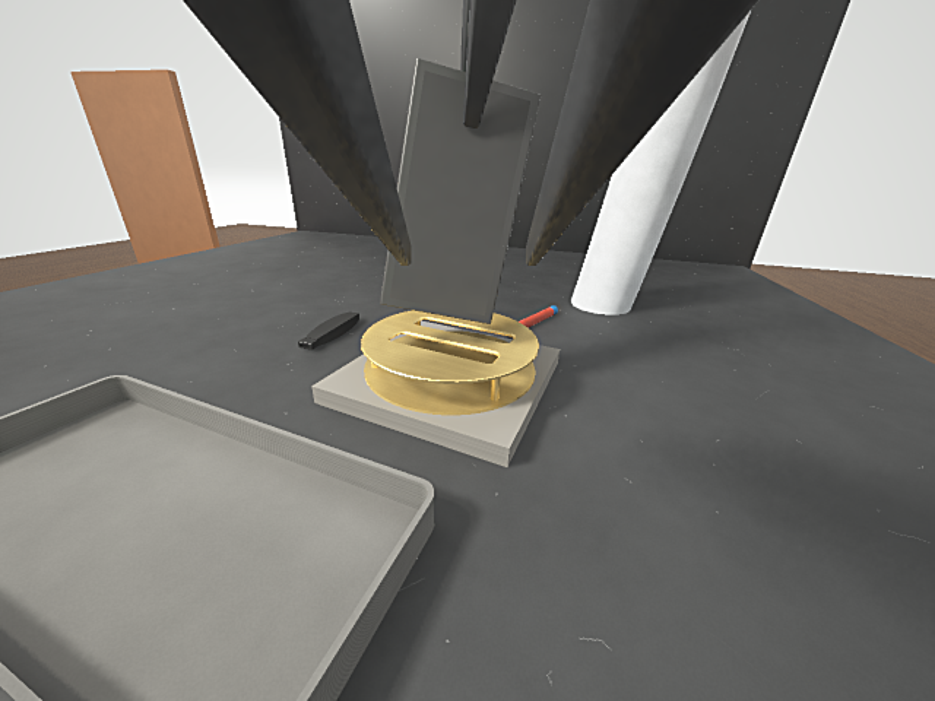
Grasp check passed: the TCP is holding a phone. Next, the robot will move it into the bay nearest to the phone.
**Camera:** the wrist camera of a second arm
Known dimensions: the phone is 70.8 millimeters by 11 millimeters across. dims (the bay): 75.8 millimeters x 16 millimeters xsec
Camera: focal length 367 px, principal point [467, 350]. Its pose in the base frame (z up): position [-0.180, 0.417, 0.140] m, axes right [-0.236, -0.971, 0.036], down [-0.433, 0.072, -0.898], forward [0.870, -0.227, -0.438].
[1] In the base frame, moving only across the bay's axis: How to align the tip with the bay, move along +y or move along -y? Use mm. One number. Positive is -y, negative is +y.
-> 3.3

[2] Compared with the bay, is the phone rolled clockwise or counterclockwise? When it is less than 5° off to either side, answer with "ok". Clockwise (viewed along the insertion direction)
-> Counterclockwise

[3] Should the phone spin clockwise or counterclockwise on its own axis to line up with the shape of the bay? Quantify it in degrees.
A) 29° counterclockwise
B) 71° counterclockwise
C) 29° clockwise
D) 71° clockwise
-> C

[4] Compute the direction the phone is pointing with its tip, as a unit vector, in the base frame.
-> [-0.17, 0.21, -0.96]

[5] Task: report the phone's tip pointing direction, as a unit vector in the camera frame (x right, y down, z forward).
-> [-0.20, 0.95, 0.22]

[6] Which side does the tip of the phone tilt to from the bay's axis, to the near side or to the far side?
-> Near side

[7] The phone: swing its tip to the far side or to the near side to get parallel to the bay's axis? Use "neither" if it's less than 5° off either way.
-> Far side

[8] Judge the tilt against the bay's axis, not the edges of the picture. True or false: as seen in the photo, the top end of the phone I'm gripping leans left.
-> False

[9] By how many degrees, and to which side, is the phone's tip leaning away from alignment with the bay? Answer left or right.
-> 10 degrees, left

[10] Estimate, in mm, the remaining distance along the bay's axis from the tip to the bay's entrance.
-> 22.1 mm

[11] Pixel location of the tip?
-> [436, 313]

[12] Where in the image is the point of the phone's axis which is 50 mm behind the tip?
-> [451, 233]

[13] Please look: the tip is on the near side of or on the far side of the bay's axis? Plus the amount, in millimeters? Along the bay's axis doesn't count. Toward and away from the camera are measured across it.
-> Unclear from this view: probably between 4.0 mm to the near side and 6.0 mm to the far side. I'd look again from closer, or from another side.

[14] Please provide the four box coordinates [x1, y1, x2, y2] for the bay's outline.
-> [389, 332, 497, 362]

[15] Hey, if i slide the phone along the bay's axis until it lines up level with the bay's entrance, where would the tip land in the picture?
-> [436, 344]

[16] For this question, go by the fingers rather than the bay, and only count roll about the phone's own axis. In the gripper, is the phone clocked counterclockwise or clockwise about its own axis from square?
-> Clockwise

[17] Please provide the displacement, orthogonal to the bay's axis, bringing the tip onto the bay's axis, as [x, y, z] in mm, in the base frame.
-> [-2.6, -3.3, 0.0]

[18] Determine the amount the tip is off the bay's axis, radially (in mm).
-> 4.2 mm
